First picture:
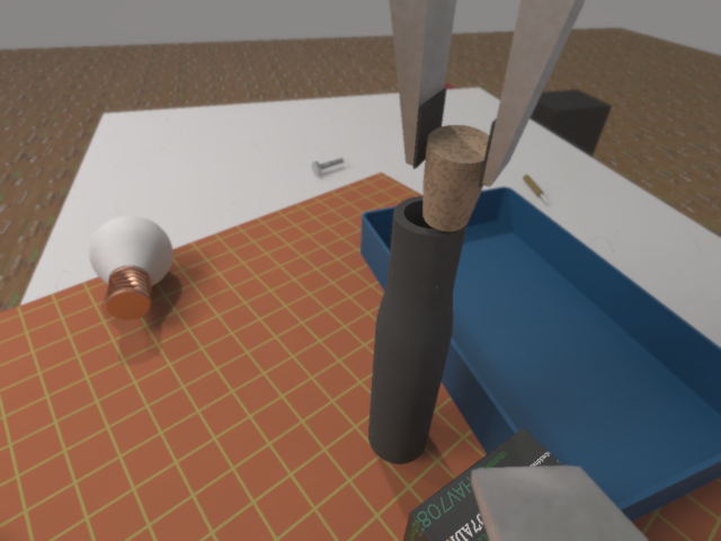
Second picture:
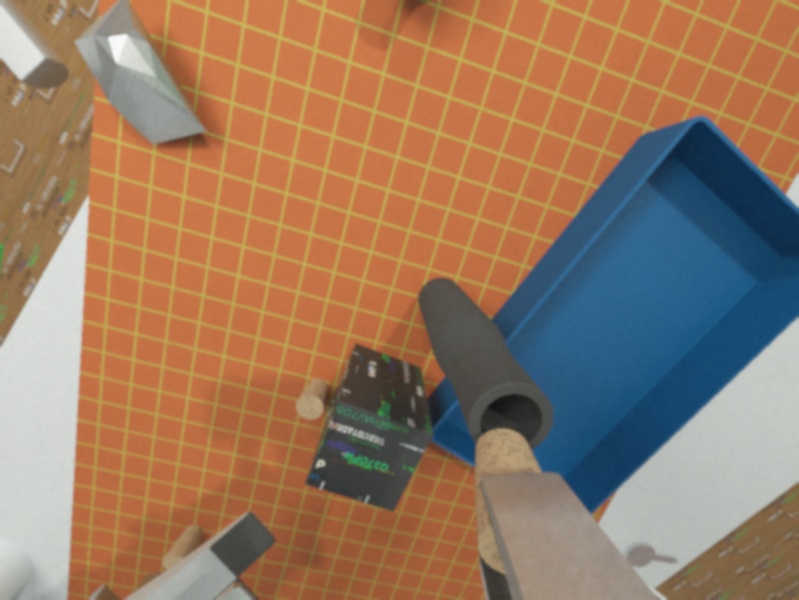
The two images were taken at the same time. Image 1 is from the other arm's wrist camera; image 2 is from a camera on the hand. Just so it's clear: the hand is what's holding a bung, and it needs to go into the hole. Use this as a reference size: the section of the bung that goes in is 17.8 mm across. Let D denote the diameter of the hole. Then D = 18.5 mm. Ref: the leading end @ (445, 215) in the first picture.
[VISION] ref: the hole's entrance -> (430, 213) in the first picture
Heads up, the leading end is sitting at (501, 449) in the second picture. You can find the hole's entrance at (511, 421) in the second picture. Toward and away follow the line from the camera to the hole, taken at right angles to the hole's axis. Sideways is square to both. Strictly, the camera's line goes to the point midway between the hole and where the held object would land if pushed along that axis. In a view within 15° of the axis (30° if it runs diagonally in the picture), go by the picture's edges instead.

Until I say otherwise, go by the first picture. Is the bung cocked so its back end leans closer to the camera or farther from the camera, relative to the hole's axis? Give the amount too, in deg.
Closer, 10 deg
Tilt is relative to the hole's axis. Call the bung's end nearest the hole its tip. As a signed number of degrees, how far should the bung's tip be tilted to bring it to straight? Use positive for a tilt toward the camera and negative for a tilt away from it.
+10°
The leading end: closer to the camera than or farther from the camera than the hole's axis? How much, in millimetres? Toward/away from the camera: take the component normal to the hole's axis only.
Closer, 5.5 mm
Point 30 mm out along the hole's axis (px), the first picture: (443, 127)
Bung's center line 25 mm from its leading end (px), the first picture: (459, 149)
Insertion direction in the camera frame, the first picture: [-0.03, 0.77, 0.63]
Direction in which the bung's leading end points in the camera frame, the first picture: [-0.01, 0.65, 0.76]
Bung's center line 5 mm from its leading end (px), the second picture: (505, 463)
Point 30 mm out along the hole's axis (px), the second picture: (564, 513)
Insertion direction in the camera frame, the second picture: [-0.02, -0.26, 0.97]
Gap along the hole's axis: 3.5 mm
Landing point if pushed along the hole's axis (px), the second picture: (498, 441)
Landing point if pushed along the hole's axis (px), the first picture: (444, 224)
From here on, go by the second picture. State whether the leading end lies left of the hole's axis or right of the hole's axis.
Left
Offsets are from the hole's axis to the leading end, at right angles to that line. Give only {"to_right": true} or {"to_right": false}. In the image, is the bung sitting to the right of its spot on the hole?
{"to_right": false}
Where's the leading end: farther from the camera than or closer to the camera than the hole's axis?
Farther
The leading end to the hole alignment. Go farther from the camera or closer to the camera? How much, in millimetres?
Closer, 4.2 mm
